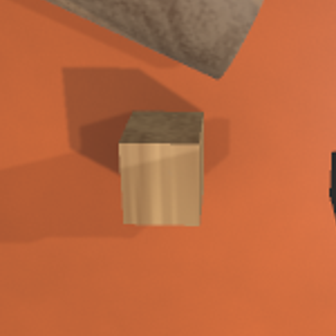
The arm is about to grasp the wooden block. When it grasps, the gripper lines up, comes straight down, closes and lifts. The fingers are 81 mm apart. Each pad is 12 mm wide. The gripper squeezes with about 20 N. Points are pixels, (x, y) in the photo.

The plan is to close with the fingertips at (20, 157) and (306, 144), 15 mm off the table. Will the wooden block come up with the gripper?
Yes.
